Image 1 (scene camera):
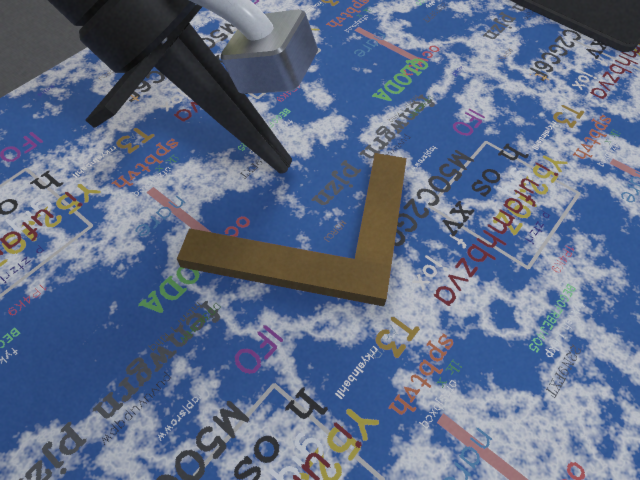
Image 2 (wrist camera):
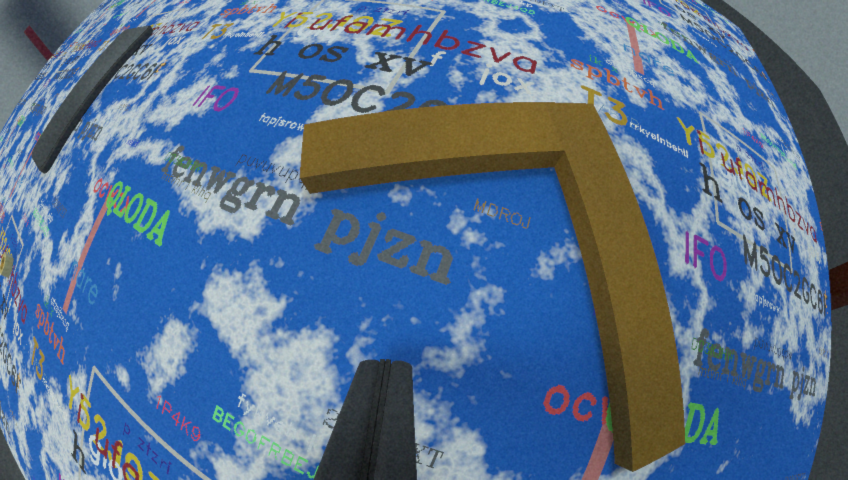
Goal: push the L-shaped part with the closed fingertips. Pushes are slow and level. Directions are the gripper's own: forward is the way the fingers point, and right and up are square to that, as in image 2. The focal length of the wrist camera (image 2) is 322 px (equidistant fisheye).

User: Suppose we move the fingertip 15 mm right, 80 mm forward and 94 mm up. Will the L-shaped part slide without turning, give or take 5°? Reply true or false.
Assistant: false

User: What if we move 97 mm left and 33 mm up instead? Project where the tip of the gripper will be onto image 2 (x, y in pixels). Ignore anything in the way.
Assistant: (102, 244)
